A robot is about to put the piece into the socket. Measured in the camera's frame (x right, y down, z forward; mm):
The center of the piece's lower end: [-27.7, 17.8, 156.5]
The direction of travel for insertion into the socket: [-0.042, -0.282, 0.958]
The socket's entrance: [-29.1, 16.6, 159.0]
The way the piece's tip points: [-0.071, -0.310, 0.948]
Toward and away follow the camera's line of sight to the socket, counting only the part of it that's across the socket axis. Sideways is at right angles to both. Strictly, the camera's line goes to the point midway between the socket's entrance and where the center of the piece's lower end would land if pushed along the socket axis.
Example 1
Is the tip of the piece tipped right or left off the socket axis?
left

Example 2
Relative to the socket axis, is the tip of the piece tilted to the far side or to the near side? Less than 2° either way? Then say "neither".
neither

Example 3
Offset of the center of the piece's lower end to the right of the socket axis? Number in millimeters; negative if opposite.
1
